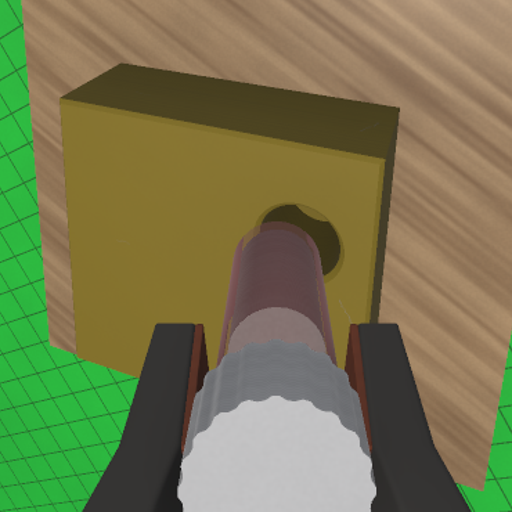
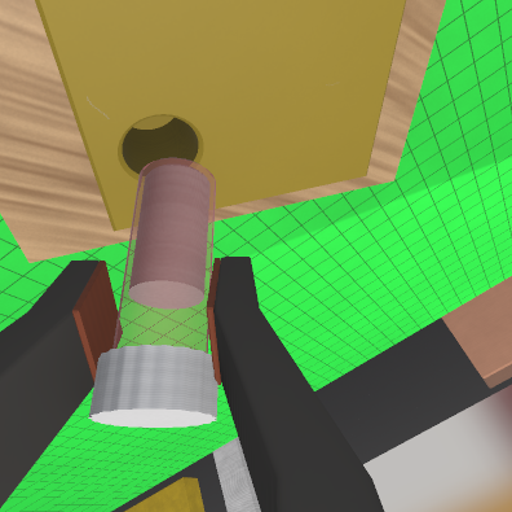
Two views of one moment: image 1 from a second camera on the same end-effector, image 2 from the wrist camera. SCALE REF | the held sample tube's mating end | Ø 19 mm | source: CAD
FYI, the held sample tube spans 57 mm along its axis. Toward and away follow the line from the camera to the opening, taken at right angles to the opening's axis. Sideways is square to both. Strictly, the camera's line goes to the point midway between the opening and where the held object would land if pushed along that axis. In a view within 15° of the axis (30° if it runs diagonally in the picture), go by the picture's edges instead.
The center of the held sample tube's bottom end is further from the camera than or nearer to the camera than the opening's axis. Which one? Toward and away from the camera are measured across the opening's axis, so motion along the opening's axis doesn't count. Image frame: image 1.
nearer

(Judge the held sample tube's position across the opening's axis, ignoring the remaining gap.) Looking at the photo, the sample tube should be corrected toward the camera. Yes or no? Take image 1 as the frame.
No

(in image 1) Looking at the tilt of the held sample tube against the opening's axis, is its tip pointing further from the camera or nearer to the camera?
further
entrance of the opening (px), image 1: (297, 245)
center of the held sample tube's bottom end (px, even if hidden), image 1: (276, 262)
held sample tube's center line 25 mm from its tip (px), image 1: (276, 331)
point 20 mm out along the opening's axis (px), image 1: (270, 305)
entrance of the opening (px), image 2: (162, 151)
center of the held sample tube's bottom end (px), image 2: (178, 179)
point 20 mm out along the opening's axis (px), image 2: (177, 202)
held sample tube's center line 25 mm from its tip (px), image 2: (169, 268)
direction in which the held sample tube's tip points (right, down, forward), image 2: [-0.02, -0.87, 0.50]
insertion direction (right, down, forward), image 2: [-0.33, -0.71, 0.62]
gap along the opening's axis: 9.6 mm
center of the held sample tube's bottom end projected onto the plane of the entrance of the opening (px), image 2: (171, 156)
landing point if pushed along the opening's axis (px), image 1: (289, 235)

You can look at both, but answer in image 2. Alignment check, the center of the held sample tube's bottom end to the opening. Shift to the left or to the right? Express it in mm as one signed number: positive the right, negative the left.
-1.9
